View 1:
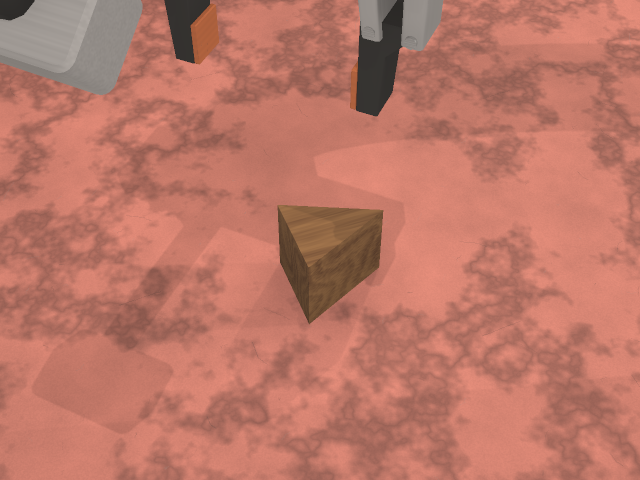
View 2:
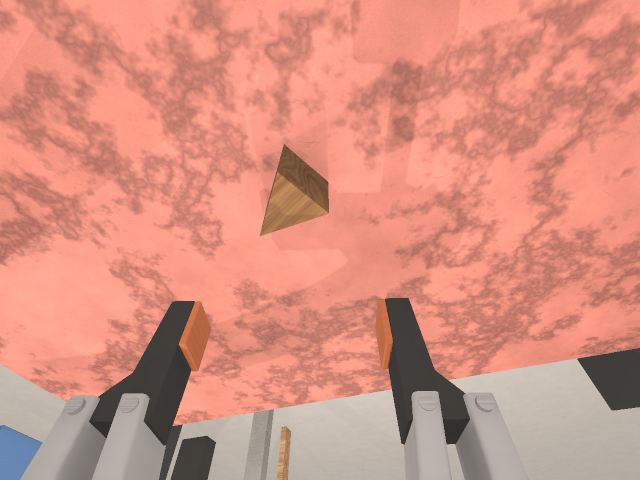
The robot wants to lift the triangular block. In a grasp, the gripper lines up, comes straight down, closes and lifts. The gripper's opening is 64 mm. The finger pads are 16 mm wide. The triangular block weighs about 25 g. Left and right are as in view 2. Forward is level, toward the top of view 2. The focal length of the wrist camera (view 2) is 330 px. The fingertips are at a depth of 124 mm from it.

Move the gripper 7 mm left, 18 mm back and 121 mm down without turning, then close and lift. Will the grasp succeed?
Yes.
